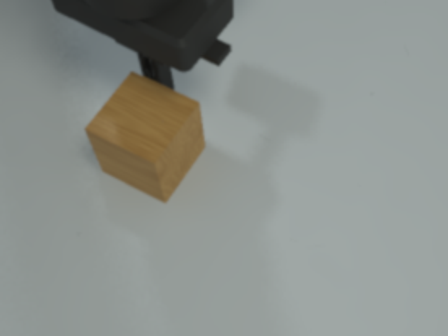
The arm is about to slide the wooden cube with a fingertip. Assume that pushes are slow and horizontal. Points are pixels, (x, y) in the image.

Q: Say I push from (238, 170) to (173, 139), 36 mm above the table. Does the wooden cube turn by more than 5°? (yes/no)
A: no
